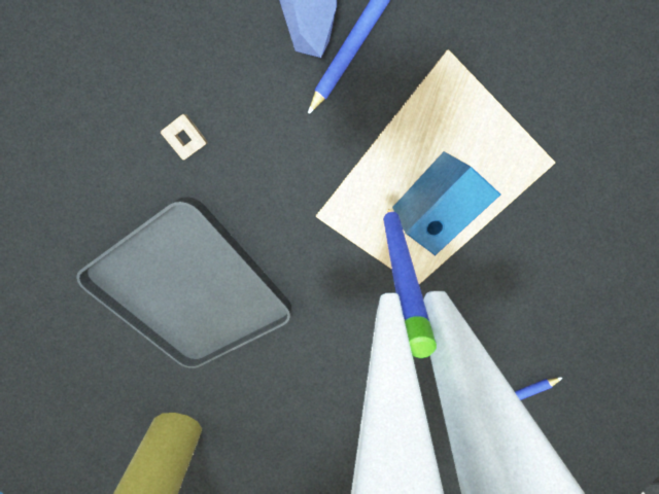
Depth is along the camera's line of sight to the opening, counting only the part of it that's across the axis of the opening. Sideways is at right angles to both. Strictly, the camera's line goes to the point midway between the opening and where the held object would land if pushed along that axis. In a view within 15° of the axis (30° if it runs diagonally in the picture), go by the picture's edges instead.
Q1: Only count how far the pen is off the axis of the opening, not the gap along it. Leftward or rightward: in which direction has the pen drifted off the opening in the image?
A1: Leftward

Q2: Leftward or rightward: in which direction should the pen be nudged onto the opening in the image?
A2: Rightward

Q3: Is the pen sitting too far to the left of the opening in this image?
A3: Yes

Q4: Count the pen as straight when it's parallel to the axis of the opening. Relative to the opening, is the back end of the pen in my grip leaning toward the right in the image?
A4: No

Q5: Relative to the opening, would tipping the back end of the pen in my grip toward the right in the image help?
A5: Yes

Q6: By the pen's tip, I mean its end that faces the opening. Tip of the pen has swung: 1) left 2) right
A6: 2

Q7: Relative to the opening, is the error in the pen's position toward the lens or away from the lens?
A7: Toward the lens
